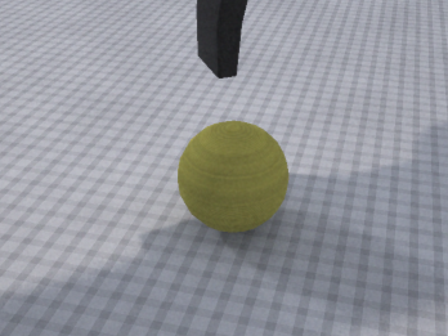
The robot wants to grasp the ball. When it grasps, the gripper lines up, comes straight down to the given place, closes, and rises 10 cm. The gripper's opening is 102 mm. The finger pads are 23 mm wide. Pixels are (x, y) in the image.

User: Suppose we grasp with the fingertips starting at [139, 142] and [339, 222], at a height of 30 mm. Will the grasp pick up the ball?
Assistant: Yes.
